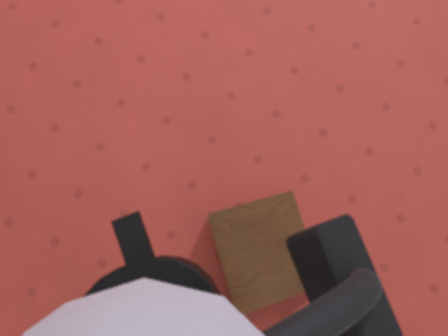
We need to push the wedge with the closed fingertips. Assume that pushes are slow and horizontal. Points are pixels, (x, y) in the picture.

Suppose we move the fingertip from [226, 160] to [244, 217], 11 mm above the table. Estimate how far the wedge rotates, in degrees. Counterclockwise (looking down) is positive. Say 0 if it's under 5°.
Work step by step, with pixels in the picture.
In the picture, it goes mostly down.
The center of mass is at [254, 253].
The push's line passes through the center of mass.
Pushing down, through the center of mass, slides it with almost no turn.
Answer: 0
